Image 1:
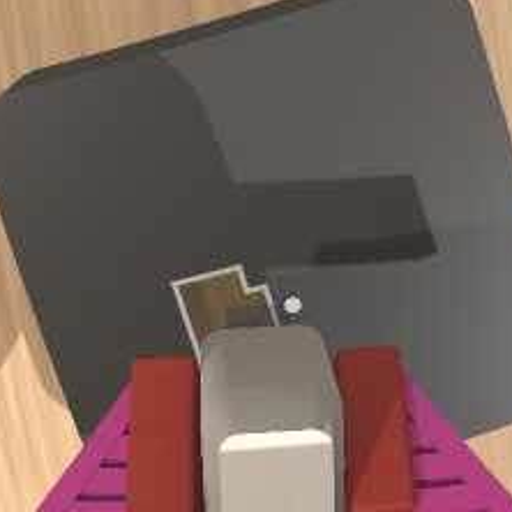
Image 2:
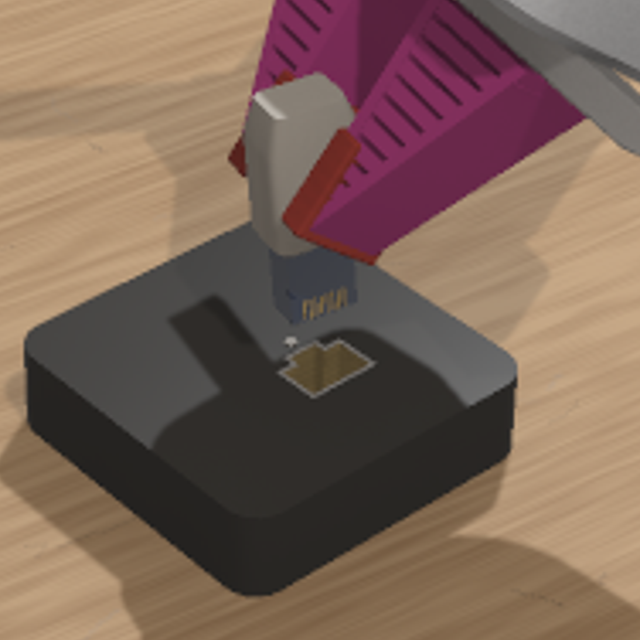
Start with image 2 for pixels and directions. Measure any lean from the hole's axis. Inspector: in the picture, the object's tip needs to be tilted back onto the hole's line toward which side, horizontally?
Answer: Left
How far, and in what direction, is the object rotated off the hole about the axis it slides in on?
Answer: 14 degrees clockwise
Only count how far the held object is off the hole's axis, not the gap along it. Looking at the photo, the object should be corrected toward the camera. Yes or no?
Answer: Yes
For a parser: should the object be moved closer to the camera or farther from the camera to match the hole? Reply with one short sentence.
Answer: It should be moved closer to the camera.
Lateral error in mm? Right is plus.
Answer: -2.1 mm
